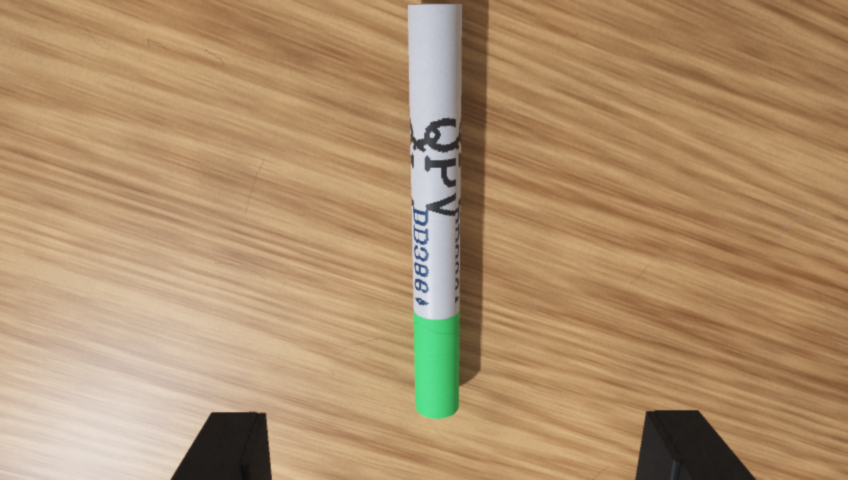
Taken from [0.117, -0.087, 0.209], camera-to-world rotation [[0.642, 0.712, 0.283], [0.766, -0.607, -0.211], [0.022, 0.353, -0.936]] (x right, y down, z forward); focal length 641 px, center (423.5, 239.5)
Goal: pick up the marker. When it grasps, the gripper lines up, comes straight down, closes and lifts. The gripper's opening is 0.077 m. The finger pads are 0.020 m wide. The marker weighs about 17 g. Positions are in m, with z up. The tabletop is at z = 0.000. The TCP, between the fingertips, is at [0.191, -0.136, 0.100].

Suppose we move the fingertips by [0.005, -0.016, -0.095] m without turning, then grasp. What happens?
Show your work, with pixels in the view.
Open fingertips: [302, 305] and [519, 305]
Their height above the table: 0.005 m
Way in: clear.
The fingers overlap it by 0.011 m from their tips.
Width at the pads: 0.017 m
Once gripped, the pads press on it head-on.
Weight: about 17 g
Center of mass: [436, 229], 0.030 m horizontally from the middle of where it's gripped
The pads can hold that.
Answer: It's held firmly, and lifts cleanly.

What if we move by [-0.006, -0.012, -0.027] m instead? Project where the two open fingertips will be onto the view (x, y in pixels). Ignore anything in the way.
[240, 390] and [549, 389]

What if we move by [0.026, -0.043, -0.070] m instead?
[277, 429] and [506, 428]

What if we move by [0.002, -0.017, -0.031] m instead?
[250, 413] and [547, 412]

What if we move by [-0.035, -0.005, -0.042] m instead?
[192, 265] and [494, 265]

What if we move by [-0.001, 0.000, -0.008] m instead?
[274, 422] and [623, 420]

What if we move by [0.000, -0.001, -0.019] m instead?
[283, 399] and [608, 397]
